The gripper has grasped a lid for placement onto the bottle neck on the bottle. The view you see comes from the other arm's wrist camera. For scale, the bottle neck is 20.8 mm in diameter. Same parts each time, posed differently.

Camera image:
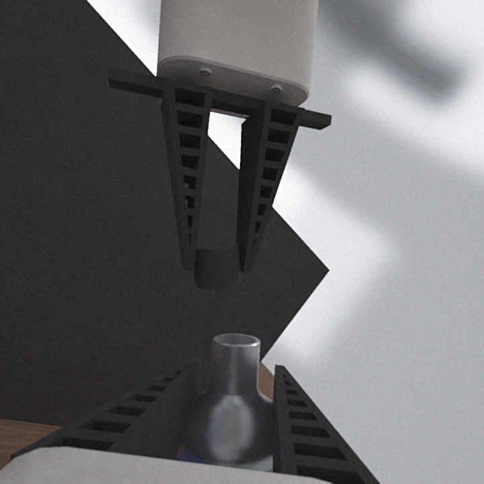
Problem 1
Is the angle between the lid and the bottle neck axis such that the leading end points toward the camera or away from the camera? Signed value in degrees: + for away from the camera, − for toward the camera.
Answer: 12

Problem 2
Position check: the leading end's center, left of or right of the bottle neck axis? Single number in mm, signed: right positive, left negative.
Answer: -10

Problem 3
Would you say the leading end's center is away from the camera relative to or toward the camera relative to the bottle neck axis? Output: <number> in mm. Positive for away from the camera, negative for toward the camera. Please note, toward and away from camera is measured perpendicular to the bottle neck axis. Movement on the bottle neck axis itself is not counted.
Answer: 32

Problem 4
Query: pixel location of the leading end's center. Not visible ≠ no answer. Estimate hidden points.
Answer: (218, 282)

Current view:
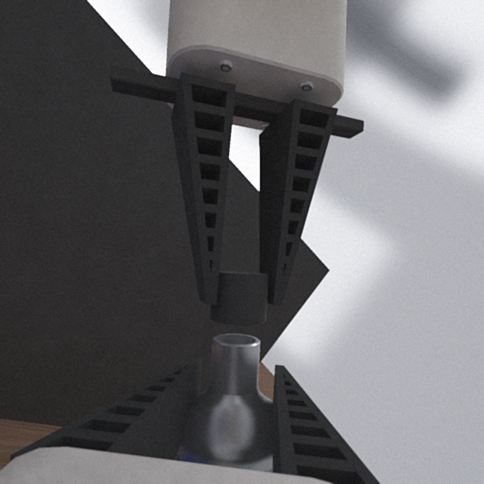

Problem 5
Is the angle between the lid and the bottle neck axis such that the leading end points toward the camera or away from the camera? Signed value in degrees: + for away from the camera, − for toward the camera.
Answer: 0

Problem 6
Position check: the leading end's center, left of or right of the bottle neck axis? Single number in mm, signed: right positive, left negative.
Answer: 0

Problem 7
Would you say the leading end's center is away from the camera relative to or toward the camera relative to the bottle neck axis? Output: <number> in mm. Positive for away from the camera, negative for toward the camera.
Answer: 0

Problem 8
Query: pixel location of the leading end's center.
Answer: (237, 319)

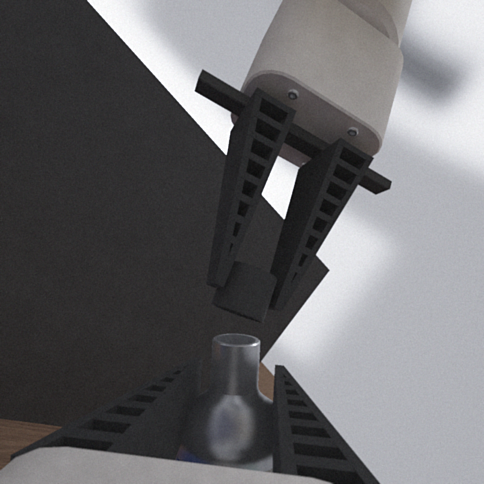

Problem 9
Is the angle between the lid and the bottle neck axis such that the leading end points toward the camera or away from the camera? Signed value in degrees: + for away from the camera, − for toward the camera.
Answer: -13

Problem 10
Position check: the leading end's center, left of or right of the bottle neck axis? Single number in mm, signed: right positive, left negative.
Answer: -1

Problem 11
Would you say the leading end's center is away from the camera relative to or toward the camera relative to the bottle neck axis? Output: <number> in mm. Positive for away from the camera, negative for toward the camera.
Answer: 2

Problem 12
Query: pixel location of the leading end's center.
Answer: (236, 313)

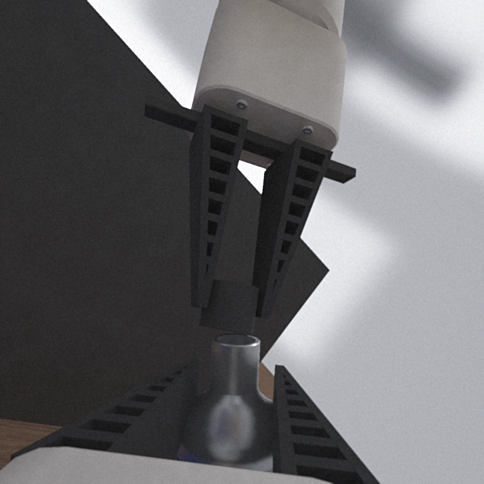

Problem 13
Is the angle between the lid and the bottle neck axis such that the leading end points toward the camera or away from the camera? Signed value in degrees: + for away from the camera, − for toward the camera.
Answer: -11

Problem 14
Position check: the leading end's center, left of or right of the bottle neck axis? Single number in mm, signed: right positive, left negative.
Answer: -5

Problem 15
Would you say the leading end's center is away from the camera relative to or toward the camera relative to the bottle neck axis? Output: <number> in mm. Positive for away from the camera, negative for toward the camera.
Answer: 5

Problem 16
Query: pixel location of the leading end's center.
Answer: (225, 329)

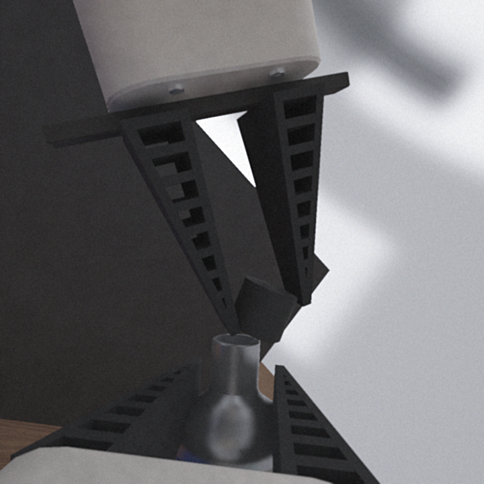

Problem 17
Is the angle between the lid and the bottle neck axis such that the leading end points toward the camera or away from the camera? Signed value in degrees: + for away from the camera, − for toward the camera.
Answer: 4

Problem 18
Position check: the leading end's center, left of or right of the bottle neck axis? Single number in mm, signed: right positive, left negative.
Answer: 8

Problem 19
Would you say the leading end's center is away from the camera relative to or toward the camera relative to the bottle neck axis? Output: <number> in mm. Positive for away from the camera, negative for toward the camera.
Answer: 2

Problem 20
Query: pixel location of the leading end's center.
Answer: (254, 329)

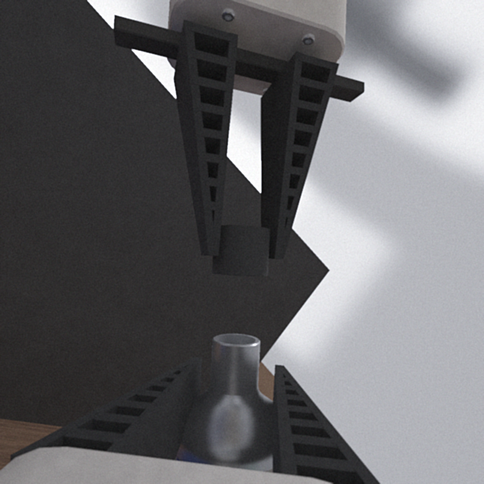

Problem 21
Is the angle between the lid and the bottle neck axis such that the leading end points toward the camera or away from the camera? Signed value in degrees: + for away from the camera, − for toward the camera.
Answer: 0

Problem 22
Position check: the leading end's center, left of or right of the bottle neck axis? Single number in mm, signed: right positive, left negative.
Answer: 0

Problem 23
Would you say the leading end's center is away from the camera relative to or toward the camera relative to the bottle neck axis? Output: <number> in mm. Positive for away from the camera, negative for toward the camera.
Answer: 0

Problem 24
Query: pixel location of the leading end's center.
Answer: (239, 274)

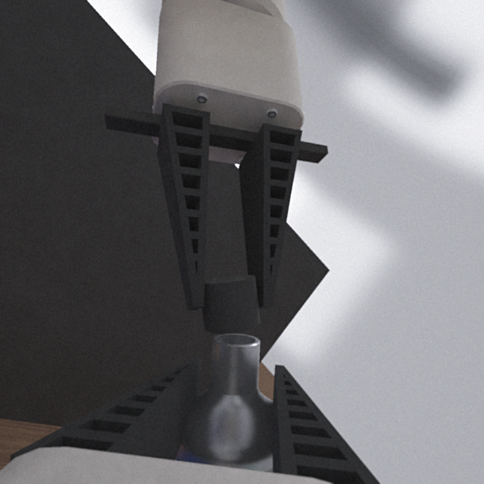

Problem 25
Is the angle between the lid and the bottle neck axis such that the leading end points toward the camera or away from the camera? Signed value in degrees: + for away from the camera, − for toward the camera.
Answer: 3

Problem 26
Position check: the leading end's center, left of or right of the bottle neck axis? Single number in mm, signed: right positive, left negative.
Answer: -2

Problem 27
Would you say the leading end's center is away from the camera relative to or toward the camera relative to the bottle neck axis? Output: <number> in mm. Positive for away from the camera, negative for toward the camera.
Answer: 1

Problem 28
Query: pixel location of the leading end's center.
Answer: (232, 325)

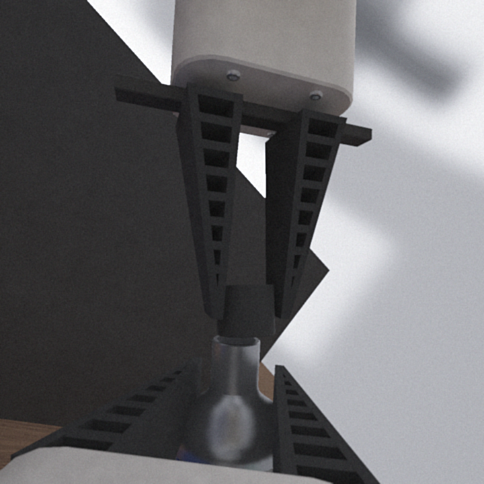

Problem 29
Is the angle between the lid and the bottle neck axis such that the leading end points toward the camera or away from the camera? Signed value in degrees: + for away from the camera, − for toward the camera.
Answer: -6

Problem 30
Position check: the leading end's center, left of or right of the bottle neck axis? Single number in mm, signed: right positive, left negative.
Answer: 4

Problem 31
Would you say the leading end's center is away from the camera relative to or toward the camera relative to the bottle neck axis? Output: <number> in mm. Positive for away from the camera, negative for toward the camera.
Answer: -3

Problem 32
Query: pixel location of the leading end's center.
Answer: (246, 333)
